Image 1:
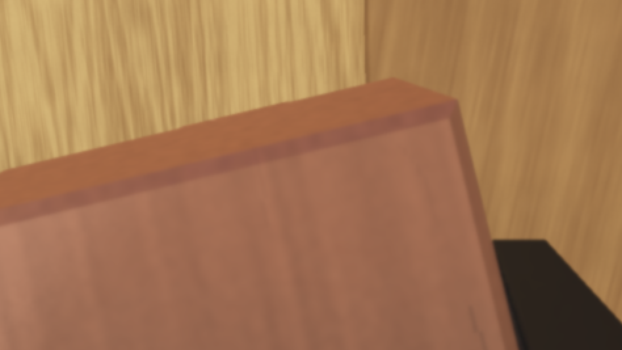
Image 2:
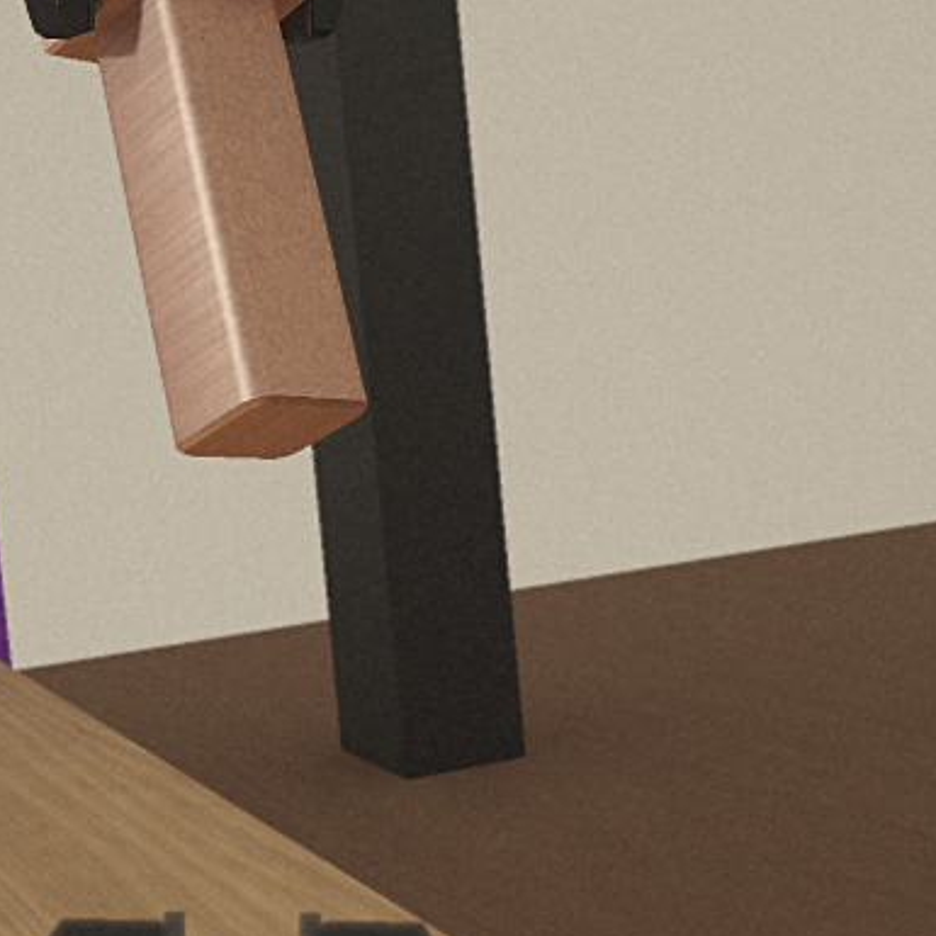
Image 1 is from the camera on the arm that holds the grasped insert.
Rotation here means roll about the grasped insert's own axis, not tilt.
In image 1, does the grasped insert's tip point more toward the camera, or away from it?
away
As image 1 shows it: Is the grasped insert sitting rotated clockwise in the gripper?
no
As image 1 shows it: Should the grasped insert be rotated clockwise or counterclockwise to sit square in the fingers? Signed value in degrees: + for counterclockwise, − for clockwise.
-14
